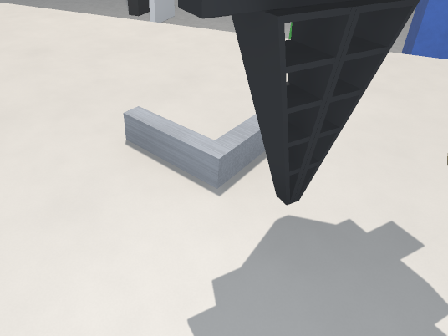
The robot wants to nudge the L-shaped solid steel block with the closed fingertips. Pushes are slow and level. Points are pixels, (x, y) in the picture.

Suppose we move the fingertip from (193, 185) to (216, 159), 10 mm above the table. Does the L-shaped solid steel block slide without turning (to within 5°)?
No.
